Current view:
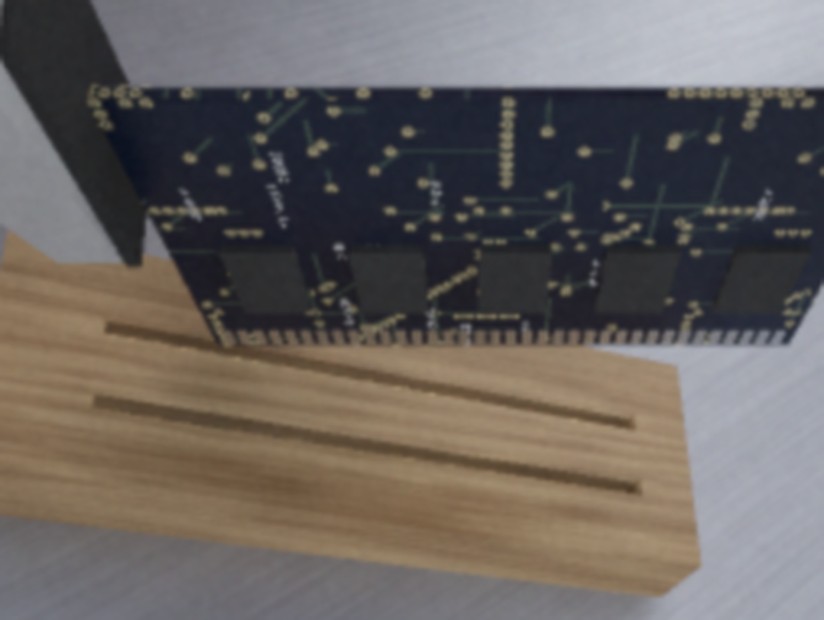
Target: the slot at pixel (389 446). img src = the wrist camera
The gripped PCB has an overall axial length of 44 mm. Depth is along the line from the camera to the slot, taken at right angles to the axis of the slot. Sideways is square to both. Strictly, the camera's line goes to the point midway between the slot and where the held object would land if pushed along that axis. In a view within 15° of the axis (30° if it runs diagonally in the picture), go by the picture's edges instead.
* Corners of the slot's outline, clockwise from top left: (104, 392), (629, 479), (630, 491), (102, 406)
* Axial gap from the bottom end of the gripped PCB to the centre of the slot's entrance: 13.8 mm
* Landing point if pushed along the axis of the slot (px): (468, 398)
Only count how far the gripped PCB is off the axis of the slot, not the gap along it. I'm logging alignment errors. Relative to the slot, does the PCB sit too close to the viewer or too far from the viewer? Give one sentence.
It sits too far from the viewer.
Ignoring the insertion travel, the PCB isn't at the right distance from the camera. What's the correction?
Bring it closer to the camera.
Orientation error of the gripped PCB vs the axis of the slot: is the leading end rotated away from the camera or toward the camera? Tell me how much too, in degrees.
Away, 17°
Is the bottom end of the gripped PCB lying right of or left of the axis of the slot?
Right
